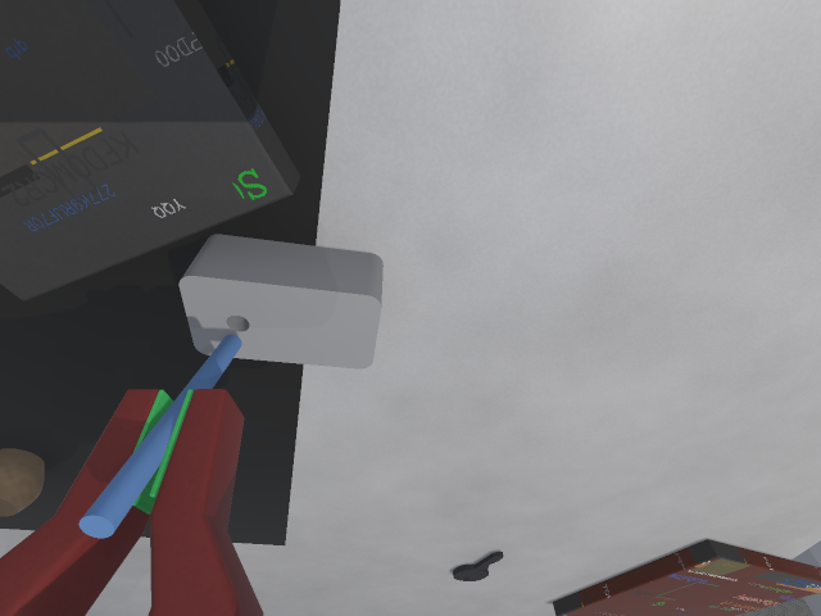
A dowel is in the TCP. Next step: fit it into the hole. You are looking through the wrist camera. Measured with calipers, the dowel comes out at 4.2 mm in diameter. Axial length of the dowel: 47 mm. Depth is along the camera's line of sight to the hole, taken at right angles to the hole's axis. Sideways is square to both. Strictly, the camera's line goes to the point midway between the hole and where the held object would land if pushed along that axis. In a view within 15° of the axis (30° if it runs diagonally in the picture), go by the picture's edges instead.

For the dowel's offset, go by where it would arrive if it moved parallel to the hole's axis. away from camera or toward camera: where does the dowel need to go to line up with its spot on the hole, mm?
toward camera, 3 mm

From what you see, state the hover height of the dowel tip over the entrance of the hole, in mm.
3 mm

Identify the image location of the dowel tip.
[232, 342]

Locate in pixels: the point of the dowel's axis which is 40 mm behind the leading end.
[130, 481]

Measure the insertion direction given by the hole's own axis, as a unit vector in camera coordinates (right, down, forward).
[-0.02, -0.65, 0.76]

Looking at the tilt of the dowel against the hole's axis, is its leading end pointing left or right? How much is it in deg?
Right, 7.6 deg

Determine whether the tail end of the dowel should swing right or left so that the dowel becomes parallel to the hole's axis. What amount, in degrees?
Right, 7.6 deg

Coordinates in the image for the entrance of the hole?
[238, 323]

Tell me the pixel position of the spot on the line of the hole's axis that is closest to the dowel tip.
[233, 333]

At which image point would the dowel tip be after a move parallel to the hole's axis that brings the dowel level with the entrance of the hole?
[236, 332]

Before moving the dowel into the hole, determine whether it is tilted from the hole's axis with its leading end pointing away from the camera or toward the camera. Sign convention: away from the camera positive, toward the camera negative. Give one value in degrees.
14.3

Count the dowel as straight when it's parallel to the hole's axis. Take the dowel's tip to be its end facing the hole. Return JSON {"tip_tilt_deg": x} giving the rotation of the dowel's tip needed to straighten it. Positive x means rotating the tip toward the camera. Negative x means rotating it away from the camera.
{"tip_tilt_deg": 14.3}

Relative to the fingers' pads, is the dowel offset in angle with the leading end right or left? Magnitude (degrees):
Left, 0.4 deg

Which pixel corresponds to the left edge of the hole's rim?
[226, 319]
